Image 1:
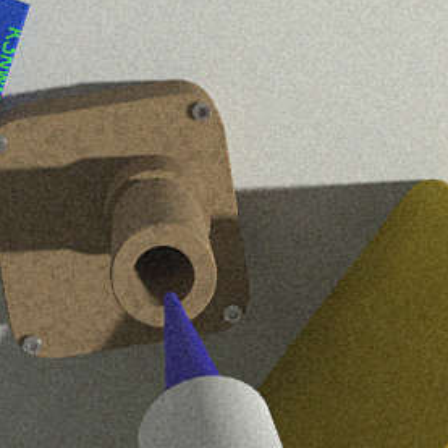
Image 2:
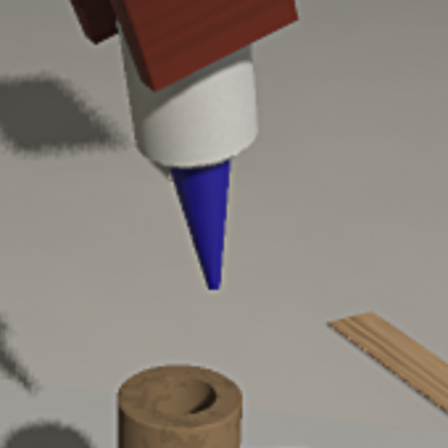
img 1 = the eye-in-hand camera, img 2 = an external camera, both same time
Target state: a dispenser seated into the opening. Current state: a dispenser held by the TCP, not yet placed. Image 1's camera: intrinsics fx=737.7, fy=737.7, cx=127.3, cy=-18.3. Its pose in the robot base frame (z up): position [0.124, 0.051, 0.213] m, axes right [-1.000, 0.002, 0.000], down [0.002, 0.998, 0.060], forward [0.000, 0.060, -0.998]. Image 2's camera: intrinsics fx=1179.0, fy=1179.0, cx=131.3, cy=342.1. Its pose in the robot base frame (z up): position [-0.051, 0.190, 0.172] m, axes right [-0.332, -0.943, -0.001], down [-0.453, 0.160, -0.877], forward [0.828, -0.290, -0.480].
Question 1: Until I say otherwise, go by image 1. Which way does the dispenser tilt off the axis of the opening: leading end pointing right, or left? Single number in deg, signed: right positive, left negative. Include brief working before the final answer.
Leading end at (170, 297)
30 mm back along its center line: (205, 435)
If it were straight, that would be at (182, 401)
The difference has a component of 19.4 px right
At about 7.07 px/mm, that's 19.4 / 7.07 = 2.7 mm
Its tail end leans asin(2.7 / 30) = 5° that way, so its leading end points left
Answer: -5
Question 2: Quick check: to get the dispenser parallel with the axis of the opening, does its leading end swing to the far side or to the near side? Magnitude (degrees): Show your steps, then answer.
If it were straight, the dispenser would be seen about 27° from end-on
It's seen about 38° from end-on
Its tail end leans 38 - 27 = 11° to the far side, so its leading end points to the near side
Answer: 11 degrees to the far side
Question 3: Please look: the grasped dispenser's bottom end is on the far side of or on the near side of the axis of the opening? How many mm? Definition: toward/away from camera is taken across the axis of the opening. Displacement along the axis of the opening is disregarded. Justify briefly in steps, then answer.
Image 1: leading end at (170, 297), opening at (163, 276)
Image 2: leading end at (213, 286), opening at (179, 394)
Let g be the gap along the axis, d the offset away from image 1's camera, and s the offset to the right in image 1
s ≈ 0.9 mm
In image 1 it looks 3.7 mm out along the axis: 0.43 g + 0.9 d - 0.01 s = 3.7
In image 2 it looks 18.7 mm out along the axis: 0.86 g - 0.25 d - 0.46 s = 18.7
Solving: g = 20.6 mm, d = -5.7 mm
Answer: 5.7 mm to the near side
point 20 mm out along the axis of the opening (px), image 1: (168, 326)
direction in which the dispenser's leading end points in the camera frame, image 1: [-0.11, -0.24, 0.96]
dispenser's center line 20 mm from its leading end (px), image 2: (202, 186)
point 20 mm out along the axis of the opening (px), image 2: (182, 294)
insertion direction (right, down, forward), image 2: [0.00, 0.88, 0.48]
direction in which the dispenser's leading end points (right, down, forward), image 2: [0.14, 0.78, 0.61]
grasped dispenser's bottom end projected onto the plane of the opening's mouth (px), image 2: (210, 390)
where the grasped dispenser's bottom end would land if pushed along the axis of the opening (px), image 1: (164, 249)
